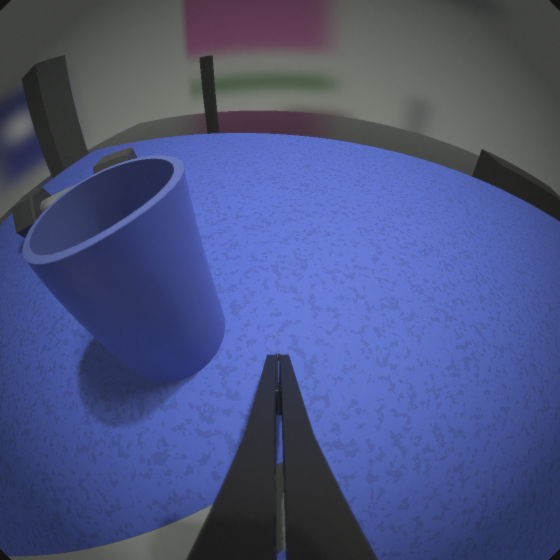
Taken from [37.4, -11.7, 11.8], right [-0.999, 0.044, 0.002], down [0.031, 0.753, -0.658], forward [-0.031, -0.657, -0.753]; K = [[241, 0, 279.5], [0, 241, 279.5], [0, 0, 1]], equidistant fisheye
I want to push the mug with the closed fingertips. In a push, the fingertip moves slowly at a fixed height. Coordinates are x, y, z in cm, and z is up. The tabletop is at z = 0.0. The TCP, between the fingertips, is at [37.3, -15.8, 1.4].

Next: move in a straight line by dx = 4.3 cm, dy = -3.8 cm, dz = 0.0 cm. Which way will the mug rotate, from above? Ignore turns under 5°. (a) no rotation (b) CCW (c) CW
b

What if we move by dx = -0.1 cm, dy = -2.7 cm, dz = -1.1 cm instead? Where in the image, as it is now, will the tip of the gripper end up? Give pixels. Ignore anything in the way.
[278, 325]

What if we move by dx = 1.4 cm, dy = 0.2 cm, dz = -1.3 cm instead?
[250, 378]

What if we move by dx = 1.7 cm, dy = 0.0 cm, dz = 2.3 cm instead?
[232, 343]

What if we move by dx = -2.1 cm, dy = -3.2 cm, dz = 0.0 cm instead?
[315, 306]

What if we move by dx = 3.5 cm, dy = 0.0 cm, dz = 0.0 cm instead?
[203, 365]
